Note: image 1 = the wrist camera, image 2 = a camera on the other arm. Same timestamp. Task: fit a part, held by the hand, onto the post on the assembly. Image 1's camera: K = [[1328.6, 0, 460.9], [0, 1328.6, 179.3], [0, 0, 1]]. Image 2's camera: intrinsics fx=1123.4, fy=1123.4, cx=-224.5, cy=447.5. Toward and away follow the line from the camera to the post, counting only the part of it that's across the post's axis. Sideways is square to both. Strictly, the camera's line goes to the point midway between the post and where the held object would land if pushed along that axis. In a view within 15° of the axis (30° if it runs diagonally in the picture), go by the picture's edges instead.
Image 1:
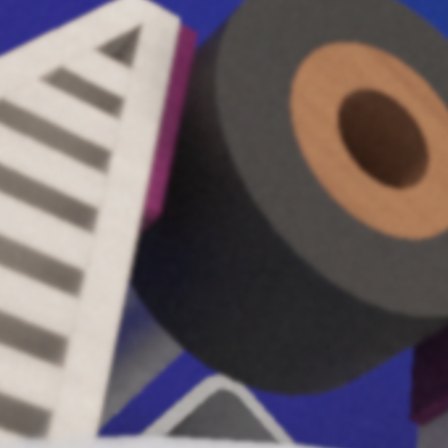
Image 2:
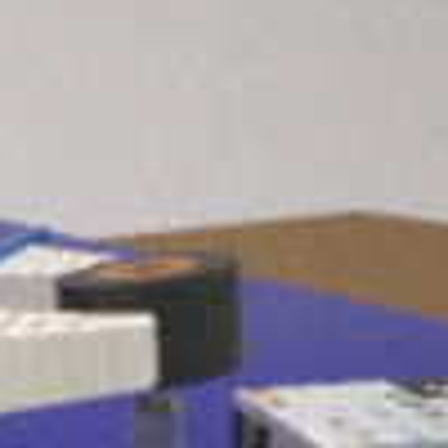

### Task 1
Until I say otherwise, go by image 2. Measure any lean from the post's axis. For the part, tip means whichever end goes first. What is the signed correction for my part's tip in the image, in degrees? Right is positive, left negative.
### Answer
-8°
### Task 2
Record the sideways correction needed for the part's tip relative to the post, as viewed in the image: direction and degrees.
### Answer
Left, 8°
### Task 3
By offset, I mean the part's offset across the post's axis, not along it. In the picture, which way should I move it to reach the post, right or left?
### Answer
right
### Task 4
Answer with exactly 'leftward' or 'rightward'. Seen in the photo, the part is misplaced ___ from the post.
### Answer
leftward
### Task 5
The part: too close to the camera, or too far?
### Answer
Too close
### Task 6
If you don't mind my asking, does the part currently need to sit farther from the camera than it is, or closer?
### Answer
farther
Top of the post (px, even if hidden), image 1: [220, 250]
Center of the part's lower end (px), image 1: [261, 233]
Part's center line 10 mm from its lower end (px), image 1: [322, 186]
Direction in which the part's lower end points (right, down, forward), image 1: [-0.63, 0.44, 0.63]
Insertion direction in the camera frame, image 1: [-0.63, 0.55, 0.55]
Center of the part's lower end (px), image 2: [152, 369]
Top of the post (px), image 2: [158, 396]
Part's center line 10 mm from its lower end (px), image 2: [148, 317]
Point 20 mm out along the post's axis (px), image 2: [164, 293]
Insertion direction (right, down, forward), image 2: [0.05, 0.94, 0.33]
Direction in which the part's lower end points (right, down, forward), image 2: [0.17, 0.95, 0.26]
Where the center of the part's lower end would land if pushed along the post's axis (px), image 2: [150, 397]
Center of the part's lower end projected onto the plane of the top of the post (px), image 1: [229, 264]
